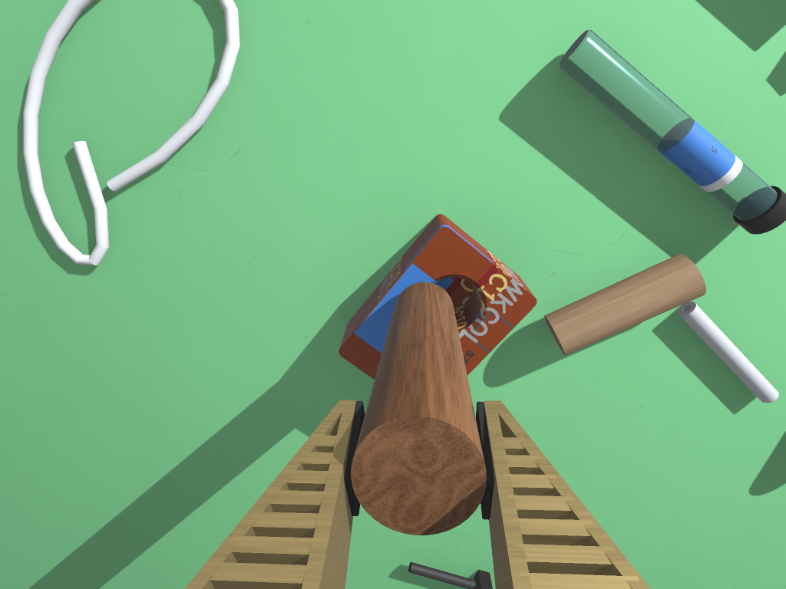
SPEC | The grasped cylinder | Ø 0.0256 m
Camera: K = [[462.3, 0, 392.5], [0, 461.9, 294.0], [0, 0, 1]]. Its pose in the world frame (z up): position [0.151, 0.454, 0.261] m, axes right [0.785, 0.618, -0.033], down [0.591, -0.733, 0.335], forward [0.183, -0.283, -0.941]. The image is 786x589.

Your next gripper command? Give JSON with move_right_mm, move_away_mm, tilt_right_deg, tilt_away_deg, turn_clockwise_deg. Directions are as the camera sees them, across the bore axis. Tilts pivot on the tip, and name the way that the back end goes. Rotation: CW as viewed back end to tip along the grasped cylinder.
{"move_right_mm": 12.7, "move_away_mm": 2.4, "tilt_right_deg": 1, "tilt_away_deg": 6, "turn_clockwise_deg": 0}
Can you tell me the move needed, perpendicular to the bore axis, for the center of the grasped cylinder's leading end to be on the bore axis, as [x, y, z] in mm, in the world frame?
[10.1, 8.0, 0.0]
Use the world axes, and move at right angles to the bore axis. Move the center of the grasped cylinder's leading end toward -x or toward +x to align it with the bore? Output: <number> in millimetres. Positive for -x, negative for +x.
-10.1
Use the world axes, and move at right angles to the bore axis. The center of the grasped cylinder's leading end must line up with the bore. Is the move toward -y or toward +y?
+y
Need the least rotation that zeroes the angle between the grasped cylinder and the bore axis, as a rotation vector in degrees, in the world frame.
[3, 6, 0]
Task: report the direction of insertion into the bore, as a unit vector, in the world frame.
[0.00, 0.00, -1.00]
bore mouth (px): (452, 306)
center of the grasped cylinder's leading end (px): (424, 310)
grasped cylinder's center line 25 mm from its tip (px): (423, 328)
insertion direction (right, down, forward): [0.03, -0.34, 0.94]
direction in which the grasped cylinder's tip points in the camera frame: [0.08, -0.23, 0.97]
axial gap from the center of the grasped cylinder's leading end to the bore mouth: 5.6 mm
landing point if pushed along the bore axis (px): (423, 306)
